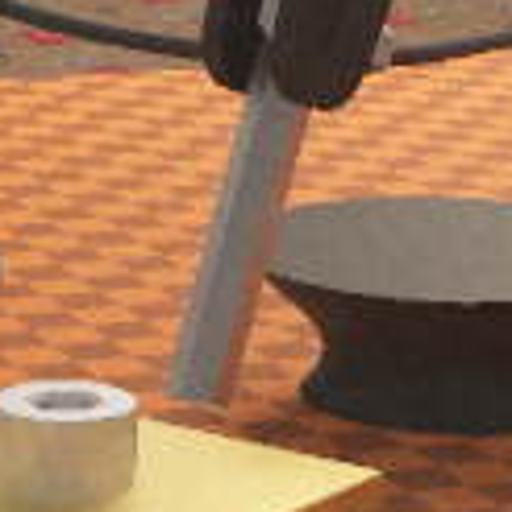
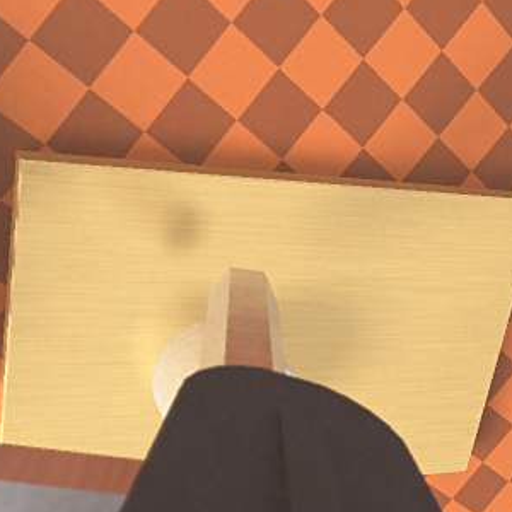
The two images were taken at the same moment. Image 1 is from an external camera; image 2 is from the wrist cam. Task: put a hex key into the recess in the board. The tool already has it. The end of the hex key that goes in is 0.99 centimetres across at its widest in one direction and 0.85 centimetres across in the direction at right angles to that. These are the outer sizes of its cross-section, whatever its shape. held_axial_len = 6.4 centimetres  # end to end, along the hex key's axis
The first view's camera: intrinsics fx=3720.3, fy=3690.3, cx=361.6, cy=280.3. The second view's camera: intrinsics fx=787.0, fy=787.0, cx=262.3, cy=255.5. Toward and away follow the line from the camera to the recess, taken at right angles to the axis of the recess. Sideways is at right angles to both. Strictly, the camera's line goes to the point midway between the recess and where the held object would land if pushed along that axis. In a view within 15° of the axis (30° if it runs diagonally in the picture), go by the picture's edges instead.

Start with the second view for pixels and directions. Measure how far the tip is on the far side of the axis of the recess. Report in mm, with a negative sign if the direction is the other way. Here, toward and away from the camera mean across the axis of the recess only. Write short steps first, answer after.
The second view: tip at [243, 296], recess at [238, 413]
The first view: tip at [194, 404], recess at [64, 400]
Let g be the gap along the axis, d the offset away from the second view's camera, and s the offset to the right in the second view
s ≈ 11.0 mm
In the second view it looks -13.7 mm out along the axis: 0.6 g + 0.79 d - 0.06 s = -13.7
In the first view it looks -0.4 mm out along the axis: 0.96 g - 0.02 d - 0.28 s = -0.4
Solving: g = 2.4 mm, d = -18.3 mm
Final answer: -18.3
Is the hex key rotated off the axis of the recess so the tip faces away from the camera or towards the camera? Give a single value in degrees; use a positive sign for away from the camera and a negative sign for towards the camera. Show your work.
Tip at [243, 296]
20 mm back along its center line: [243, 346]
If it were straight, that would be at [297, 358]
The difference has a component of 36.4 px towards the camera
At about 6.72 px/mm, that's 36.4 / 6.72 = 5.4 mm
Its rear end leans asin(5.4 / 20) = 16° that way, so its tip points away from the camera
Final answer: 16
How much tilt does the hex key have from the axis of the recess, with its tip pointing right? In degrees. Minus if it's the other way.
13
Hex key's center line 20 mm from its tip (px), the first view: [231, 274]
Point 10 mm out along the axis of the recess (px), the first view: [65, 336]
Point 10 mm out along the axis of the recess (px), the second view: [260, 448]
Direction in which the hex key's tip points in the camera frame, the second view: [-0.02, -0.25, 0.97]
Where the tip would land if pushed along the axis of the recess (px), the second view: [238, 289]
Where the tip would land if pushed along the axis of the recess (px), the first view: [194, 420]
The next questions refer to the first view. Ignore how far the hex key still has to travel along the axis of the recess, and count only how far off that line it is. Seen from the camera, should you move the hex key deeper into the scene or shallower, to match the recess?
Deeper
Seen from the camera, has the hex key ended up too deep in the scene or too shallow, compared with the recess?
Too shallow
